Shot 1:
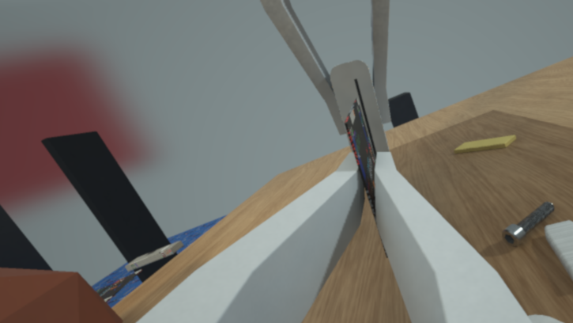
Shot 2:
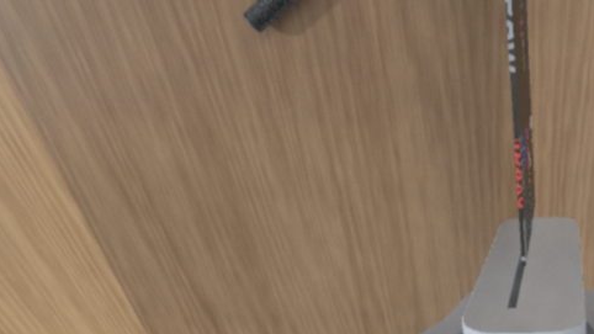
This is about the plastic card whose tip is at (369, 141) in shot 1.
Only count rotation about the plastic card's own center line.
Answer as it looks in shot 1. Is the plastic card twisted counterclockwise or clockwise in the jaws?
Counterclockwise
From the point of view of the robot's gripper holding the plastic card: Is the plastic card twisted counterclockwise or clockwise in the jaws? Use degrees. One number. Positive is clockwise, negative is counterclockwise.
-14.0
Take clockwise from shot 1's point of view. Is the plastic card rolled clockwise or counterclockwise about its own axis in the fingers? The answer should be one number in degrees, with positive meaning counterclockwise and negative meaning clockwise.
14.0
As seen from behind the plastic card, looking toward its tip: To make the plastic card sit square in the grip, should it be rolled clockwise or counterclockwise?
Clockwise
